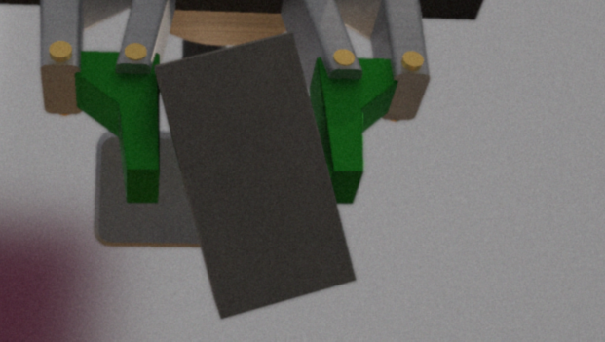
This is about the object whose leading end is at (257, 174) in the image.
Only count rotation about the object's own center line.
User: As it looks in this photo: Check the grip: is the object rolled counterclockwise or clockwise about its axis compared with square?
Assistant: Counterclockwise

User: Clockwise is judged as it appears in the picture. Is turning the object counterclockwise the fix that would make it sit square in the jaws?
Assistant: No

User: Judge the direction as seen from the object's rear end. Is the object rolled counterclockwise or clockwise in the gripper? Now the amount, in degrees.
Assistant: 15.5° clockwise
